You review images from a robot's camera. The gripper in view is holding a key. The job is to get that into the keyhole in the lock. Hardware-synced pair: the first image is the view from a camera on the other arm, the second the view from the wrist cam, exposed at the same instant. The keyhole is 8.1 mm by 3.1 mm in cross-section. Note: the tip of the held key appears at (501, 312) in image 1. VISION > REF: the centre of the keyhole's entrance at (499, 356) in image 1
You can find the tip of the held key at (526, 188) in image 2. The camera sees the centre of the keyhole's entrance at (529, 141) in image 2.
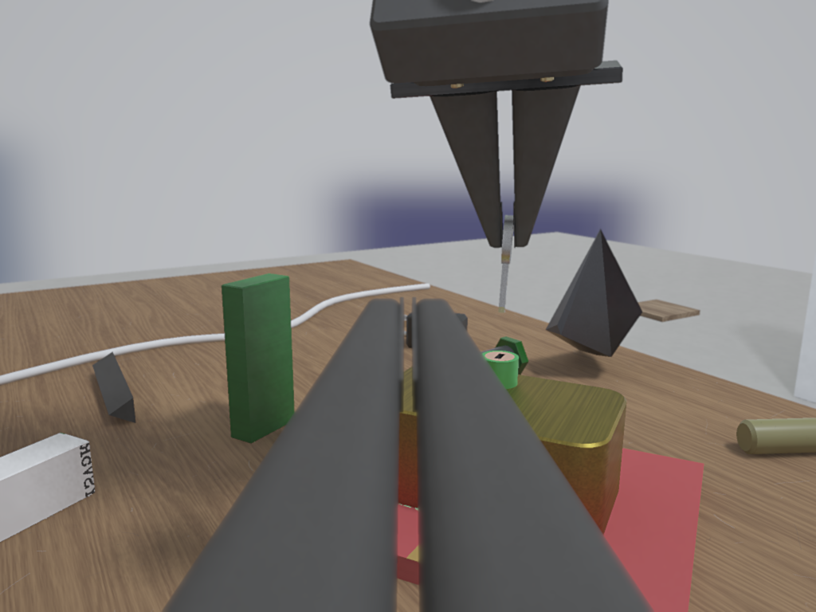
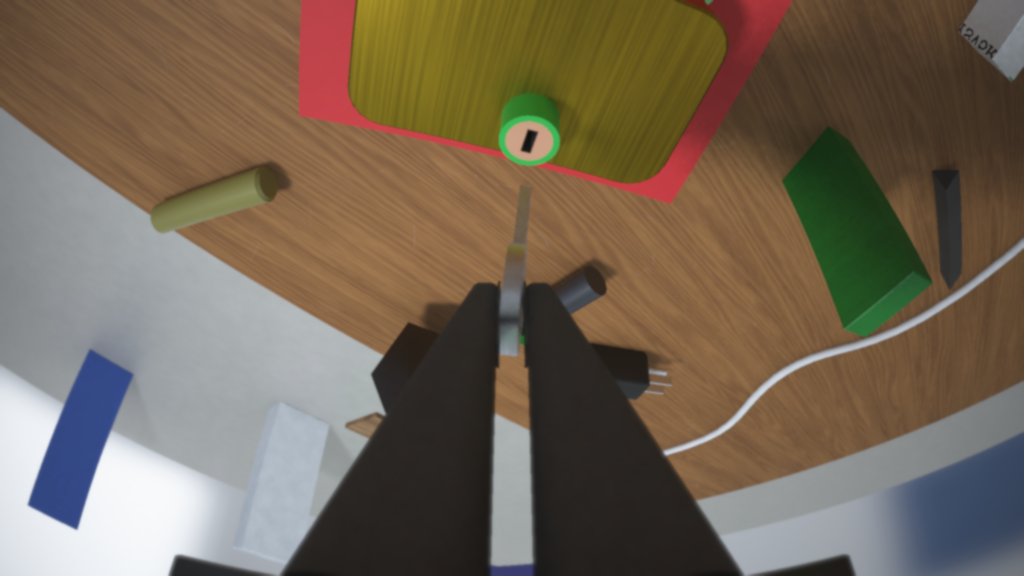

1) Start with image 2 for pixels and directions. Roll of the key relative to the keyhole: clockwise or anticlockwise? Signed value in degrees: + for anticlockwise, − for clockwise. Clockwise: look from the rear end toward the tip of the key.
15
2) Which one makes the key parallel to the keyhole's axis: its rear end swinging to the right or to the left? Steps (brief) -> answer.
Tip at (526, 188)
30 mm back along its center line: (515, 287)
If it were straight, that would be at (520, 277)
The difference has a component of 5.1 px to the left
At about 4.59 px/mm, that's 5.1 / 4.59 = 1.1 mm
Its rear end leans asin(1.1 / 30) = 2° that way, so its tip points to the right
Answer: Right
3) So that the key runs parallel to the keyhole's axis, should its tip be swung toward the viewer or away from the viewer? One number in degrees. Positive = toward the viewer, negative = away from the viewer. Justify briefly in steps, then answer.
Tip at (526, 188)
30 mm back along its center line: (515, 287)
If it were straight, that would be at (520, 277)
The difference has a component of 11.0 px away from the viewer
At about 2.94 px/mm, that's 11.0 / 2.94 = 3.7 mm
Its rear end leans asin(3.7 / 30) = 7° that way, so its tip points toward the viewer
Answer: -7
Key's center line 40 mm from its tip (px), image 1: (509, 225)
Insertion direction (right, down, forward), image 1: [0.00, 0.97, 0.24]
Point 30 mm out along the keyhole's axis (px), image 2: (525, 210)
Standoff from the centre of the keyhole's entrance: 21.2 mm
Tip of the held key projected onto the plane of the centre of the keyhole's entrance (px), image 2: (529, 141)
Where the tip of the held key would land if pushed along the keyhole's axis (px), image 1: (499, 356)
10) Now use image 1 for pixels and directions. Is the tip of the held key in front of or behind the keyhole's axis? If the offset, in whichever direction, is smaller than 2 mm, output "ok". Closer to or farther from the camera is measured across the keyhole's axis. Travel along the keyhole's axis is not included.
ok
